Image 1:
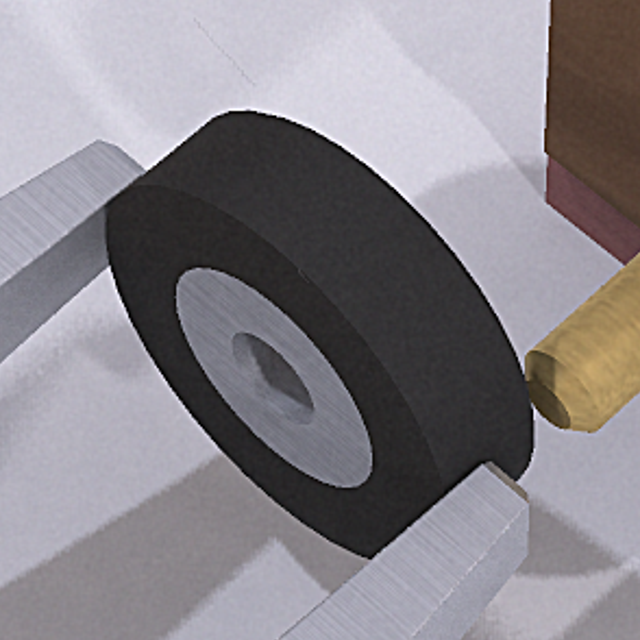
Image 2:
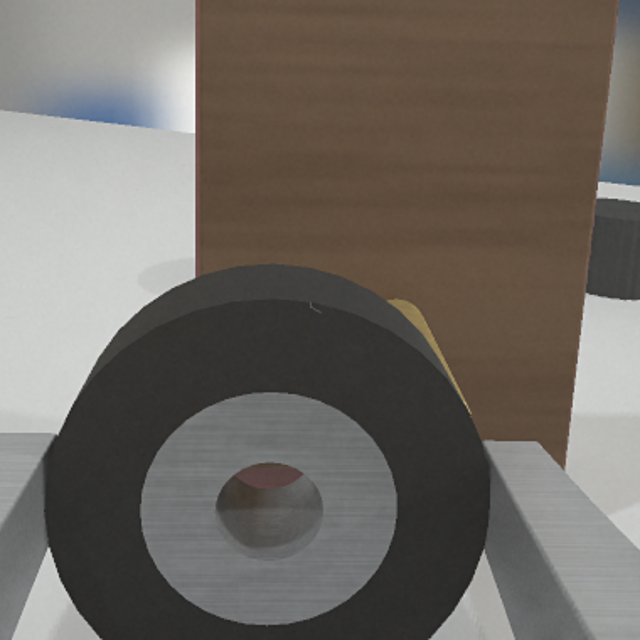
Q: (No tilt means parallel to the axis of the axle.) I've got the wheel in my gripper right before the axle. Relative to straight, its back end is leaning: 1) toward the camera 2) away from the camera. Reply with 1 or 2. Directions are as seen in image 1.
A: 1
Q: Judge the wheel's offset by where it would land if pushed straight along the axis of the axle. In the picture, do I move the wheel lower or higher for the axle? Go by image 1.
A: Move it lower in the picture.
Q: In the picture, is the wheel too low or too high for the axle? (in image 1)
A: It's too high in the picture.
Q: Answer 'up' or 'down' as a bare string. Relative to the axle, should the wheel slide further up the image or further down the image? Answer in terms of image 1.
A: down
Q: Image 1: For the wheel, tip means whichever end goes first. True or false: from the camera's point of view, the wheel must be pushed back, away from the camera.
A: False
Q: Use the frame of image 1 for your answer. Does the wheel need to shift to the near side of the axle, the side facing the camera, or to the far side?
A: near
